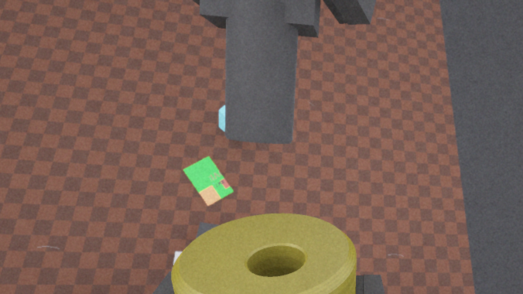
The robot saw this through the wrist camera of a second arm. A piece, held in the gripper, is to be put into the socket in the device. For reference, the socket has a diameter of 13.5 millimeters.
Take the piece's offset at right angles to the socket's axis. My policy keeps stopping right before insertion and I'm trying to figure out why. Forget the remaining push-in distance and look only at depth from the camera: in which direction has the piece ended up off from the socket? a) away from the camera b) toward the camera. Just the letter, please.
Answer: b
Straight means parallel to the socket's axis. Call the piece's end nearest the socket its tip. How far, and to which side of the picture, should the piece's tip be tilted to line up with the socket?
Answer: 7° to the right
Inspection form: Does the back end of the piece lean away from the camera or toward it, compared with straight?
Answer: The back end leans 9° away from the camera.
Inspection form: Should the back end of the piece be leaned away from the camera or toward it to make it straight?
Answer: The back end should be leaned 9° toward the camera.
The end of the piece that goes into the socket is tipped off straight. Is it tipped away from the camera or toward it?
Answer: toward
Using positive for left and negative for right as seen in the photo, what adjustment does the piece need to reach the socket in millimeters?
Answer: -1.4 mm
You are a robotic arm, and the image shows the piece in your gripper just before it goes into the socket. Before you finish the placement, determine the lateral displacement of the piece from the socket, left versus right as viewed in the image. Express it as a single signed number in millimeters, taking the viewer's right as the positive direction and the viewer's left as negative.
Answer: -1.4 mm
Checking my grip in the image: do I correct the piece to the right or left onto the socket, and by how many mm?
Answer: Right, 1.4 mm
